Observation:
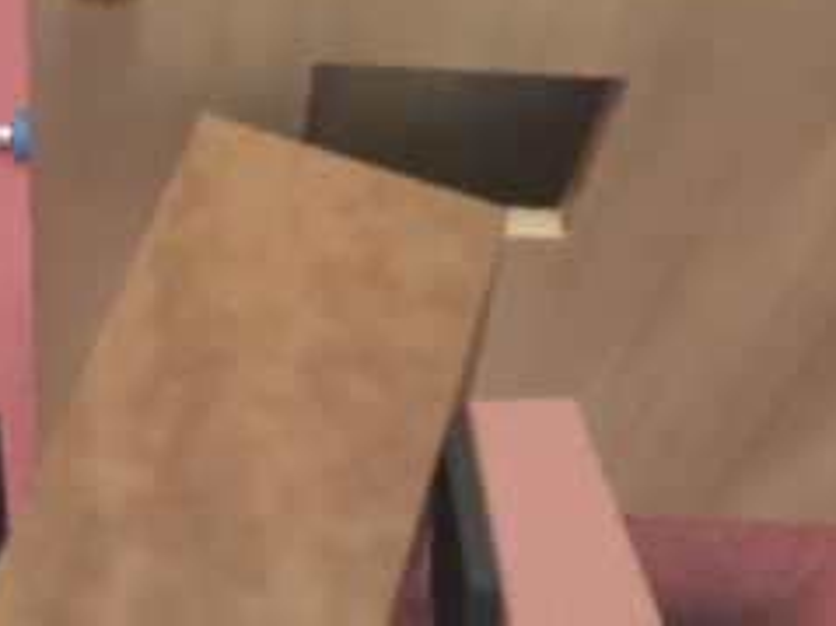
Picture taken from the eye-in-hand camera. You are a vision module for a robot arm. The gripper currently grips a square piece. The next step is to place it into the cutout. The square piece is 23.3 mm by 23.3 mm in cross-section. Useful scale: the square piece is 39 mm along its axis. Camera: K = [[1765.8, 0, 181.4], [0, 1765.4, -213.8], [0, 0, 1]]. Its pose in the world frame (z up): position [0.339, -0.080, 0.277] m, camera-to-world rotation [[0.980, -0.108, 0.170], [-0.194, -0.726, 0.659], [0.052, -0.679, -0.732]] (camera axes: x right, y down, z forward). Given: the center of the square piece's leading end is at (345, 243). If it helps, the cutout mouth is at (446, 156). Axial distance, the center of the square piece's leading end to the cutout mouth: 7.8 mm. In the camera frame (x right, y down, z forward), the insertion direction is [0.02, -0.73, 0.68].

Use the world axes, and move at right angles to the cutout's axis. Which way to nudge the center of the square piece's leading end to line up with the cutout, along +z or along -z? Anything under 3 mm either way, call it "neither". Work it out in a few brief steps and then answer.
Move right ≈ 8.3 mm, along [0.96, -0.22, 0.17]
Move farther from the camera ≈ 0.8 mm, along [0.17, -0.04, -0.98]
z: 8.3 × 0.17 + 0.8 × -0.98 = 0.6 mm
Final answer: neither
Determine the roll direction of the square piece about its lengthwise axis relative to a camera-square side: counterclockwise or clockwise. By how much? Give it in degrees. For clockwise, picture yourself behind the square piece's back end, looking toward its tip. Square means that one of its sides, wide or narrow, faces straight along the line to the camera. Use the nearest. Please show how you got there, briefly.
Across its tip, its midline runs from (204, 197) to (493, 292)
Square to the camera, that would run from (205, 186) to (489, 302)
So it's rolled about 8° counterclockwise
Final answer: Counterclockwise, 8 deg
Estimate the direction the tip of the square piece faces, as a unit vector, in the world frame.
[0.54, 0.84, -0.01]
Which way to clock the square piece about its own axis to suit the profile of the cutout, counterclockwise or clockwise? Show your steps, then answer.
Across its tip, its midline runs from (204, 197) to (493, 292)
Matched to the cutout, that would run from (204, 190) to (491, 298)
So it's rolled about 5° counterclockwise
Final answer: Clockwise
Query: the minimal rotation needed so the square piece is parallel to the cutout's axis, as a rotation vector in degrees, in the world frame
[0, 0, 20]
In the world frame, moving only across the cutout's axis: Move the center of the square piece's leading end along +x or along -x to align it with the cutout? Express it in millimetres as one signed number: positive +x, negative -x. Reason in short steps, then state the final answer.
Move right ≈ 8.3 mm, along [0.96, -0.22, 0.17]
Move farther from the camera ≈ 0.8 mm, along [0.17, -0.04, -0.98]
x: 8.3 × 0.96 + 0.8 × 0.17 = 8.1 mm
Final answer: +8.1
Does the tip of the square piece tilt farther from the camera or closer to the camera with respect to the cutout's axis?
Farther
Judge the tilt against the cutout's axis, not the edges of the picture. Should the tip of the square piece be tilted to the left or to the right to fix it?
The tip should be tilted to the left.
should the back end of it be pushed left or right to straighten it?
right
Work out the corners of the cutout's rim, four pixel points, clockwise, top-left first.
(315, 65), (627, 81), (561, 235), (285, 222)
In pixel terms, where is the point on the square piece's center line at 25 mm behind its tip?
(232, 550)
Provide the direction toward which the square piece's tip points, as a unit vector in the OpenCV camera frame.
[0.37, -0.67, 0.65]
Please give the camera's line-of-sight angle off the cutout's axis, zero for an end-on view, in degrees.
59 deg
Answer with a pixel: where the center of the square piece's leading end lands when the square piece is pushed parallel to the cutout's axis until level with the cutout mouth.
(341, 155)
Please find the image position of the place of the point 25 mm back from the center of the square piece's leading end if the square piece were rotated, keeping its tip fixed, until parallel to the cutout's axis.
(359, 580)
